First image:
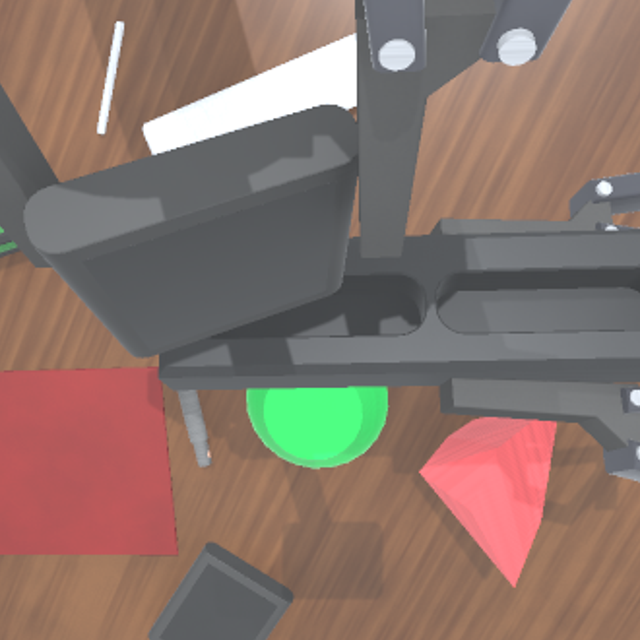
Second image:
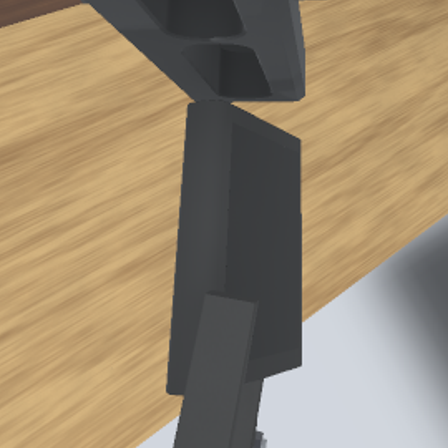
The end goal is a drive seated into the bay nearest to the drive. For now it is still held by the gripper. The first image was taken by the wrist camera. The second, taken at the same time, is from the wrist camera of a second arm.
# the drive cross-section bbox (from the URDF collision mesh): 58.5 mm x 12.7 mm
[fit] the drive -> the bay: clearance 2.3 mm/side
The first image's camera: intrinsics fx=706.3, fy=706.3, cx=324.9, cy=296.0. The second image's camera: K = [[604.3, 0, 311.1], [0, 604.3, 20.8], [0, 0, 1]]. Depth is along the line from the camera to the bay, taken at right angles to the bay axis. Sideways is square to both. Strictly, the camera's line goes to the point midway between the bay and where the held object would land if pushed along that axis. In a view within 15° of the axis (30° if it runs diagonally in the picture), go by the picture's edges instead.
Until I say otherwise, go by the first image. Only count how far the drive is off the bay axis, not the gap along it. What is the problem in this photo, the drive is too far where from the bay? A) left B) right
A
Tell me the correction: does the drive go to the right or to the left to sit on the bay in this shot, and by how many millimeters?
To the right, 18.4 millimeters
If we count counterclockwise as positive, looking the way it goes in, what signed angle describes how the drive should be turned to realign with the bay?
-20°
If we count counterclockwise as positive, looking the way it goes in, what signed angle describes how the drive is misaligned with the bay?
20°
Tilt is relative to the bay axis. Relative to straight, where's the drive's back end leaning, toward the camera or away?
It's leaning toward the camera.
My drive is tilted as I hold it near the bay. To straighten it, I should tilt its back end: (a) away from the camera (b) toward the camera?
a
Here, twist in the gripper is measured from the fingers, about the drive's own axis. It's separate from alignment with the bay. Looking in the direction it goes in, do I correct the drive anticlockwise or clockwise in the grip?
clockwise
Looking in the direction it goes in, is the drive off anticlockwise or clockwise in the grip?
anticlockwise
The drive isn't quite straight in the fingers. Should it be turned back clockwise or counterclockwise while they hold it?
It should be turned back clockwise, 20 degrees.
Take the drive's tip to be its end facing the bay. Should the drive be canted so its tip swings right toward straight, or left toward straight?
Right
